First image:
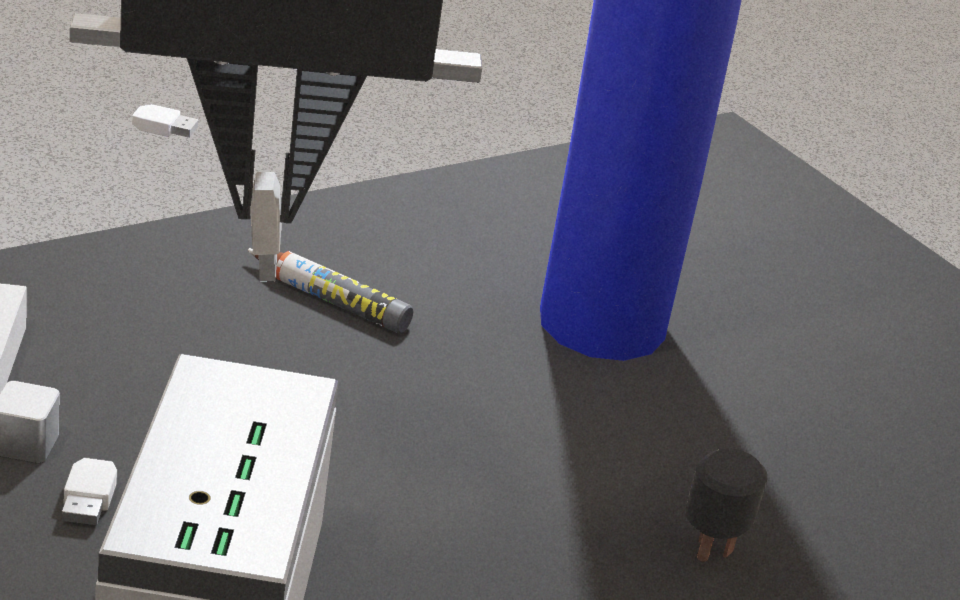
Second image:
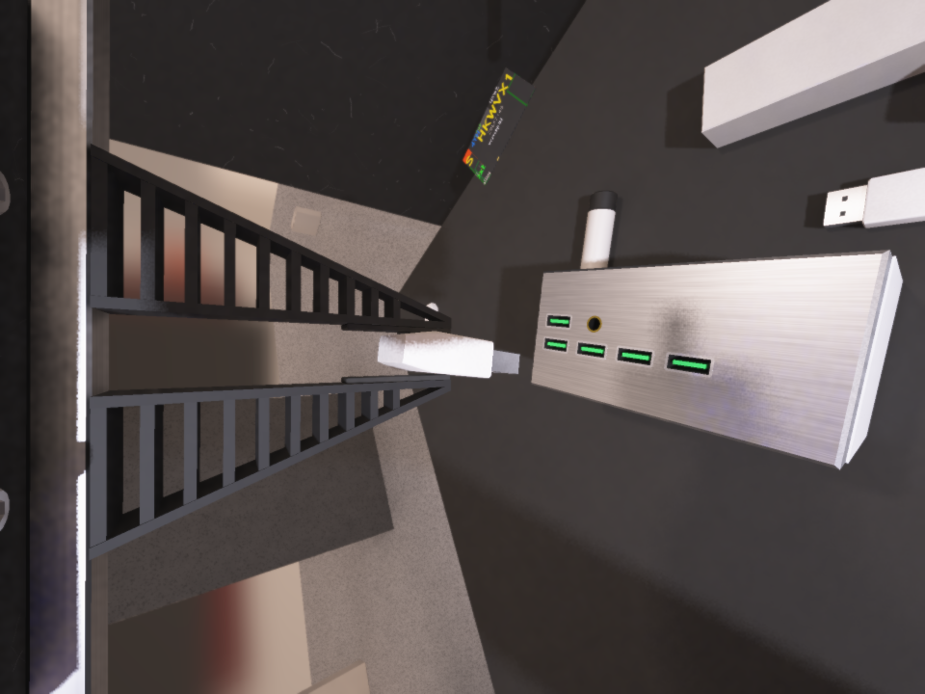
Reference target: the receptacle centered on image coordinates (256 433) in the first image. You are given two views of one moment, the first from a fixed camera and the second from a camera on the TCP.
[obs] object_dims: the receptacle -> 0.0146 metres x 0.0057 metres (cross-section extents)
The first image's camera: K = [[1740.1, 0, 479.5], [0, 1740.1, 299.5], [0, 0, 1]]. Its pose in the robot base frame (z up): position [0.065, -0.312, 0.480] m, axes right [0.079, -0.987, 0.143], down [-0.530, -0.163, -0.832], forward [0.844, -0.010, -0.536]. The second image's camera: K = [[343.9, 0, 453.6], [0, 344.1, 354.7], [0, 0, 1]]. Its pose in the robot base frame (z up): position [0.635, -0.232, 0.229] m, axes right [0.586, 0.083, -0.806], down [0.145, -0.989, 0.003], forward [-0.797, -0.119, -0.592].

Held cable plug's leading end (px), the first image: (268, 270)
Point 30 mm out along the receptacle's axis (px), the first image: (262, 368)
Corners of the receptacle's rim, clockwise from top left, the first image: (252, 420), (267, 423), (260, 446), (245, 443)
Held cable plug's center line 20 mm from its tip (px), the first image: (266, 219)
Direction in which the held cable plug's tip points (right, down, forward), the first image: [-0.03, 0.84, 0.53]
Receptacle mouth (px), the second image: (688, 364)
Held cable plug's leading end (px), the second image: (500, 363)
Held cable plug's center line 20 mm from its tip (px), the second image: (444, 355)
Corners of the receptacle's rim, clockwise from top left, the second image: (668, 354), (711, 359), (708, 375), (666, 368)
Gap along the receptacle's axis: 83 mm
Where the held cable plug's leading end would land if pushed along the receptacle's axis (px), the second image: (642, 360)
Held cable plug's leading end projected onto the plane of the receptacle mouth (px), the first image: (250, 461)

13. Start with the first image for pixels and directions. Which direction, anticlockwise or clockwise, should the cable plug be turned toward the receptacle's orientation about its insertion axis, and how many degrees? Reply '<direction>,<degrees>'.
clockwise,8

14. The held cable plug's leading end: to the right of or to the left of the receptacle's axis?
Left

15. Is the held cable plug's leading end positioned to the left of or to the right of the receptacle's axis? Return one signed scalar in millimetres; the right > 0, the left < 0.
-1

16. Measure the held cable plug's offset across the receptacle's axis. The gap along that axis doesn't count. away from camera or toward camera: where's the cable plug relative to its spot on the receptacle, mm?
toward camera, 17 mm

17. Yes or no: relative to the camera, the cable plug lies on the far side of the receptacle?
No

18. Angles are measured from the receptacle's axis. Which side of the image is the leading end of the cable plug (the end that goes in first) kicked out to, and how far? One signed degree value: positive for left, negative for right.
-7°

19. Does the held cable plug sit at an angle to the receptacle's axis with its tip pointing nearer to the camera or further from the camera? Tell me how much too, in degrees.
1 deg nearer

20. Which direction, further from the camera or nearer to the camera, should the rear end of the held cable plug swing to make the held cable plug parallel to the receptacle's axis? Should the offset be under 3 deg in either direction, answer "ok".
ok

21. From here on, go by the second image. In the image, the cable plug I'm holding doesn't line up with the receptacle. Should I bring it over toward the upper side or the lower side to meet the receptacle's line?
lower

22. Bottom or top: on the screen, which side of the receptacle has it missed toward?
top
